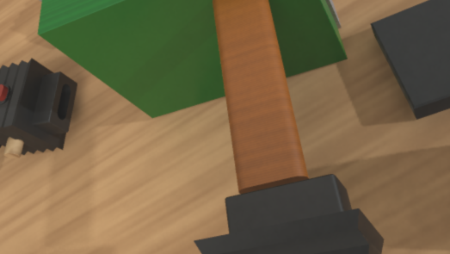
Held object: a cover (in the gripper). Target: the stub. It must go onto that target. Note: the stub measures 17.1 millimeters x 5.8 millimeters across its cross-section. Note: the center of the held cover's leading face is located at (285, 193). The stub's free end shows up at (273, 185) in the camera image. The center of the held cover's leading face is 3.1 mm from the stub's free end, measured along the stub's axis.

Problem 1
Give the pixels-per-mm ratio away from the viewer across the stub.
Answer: 1.4
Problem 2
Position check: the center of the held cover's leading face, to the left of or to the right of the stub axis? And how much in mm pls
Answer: right, 2.5 mm
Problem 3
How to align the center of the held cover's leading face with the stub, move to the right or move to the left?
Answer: left
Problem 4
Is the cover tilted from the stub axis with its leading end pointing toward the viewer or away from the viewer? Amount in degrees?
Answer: toward, 1°
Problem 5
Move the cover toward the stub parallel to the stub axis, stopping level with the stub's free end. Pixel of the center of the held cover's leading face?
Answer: (283, 179)
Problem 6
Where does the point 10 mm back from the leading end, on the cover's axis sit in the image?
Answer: (295, 240)
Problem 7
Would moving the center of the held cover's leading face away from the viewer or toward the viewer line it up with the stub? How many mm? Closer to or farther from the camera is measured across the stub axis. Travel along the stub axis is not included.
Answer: away, 3.3 mm
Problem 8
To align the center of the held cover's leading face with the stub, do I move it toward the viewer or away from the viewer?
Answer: away
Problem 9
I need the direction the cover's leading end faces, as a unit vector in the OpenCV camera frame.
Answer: [-0.08, -0.81, 0.58]
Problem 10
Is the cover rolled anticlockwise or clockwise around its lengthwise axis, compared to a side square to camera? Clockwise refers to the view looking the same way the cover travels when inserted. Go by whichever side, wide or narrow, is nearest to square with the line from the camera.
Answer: anticlockwise
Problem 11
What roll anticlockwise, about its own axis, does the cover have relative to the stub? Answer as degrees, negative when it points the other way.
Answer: -1
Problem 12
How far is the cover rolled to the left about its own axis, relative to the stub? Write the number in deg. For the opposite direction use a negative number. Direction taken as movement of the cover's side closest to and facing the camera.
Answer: -1
